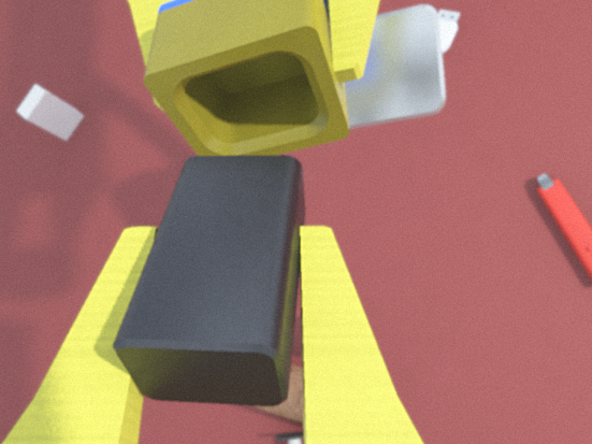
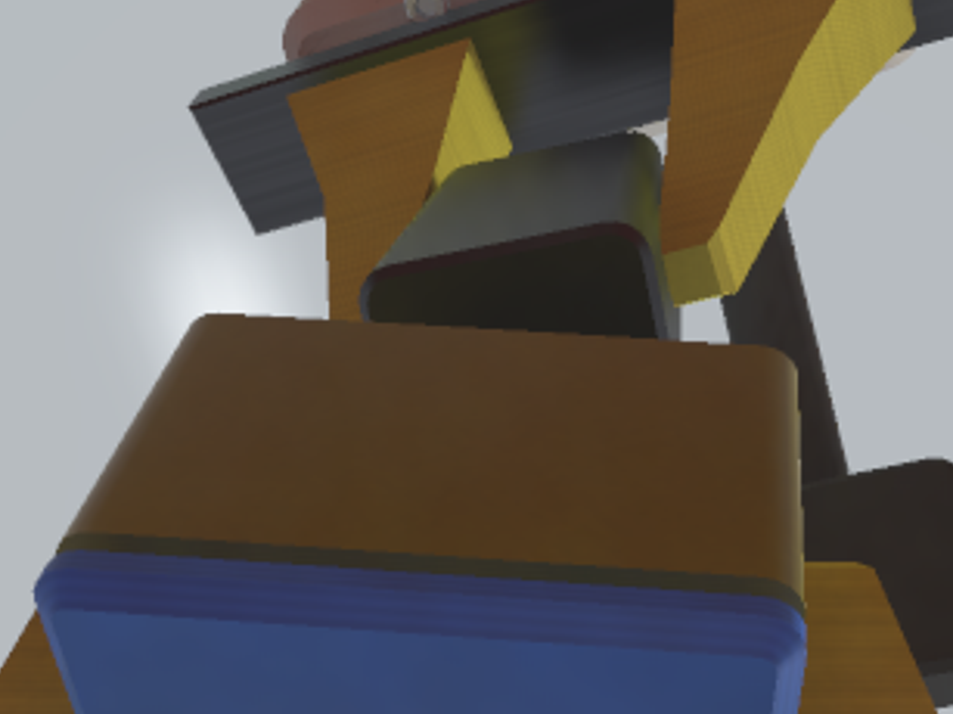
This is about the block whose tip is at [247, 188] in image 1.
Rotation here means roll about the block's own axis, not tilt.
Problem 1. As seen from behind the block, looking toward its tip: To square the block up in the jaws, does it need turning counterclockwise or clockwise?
clockwise
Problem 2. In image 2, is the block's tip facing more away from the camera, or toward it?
toward
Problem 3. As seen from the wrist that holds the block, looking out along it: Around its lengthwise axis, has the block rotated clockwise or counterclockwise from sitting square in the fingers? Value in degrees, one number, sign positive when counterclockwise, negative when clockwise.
5
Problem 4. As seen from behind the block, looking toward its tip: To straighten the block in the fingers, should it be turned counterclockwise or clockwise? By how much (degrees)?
5° clockwise
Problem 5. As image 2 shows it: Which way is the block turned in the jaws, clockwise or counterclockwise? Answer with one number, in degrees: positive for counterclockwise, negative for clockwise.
-5
